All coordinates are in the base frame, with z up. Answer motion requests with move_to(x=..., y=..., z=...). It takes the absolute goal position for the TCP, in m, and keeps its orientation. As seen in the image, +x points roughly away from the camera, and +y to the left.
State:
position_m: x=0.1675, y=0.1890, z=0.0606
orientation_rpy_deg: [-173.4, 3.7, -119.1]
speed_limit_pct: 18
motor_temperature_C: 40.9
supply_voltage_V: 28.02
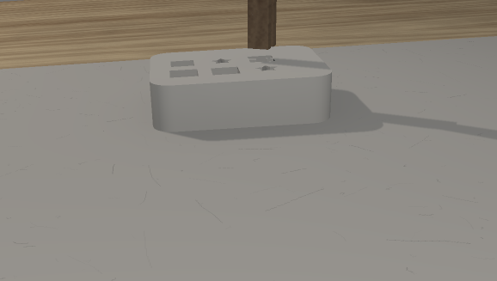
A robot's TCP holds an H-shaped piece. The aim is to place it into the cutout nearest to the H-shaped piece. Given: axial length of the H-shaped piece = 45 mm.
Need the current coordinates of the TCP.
x=0.1675, y=0.1890, z=0.0606
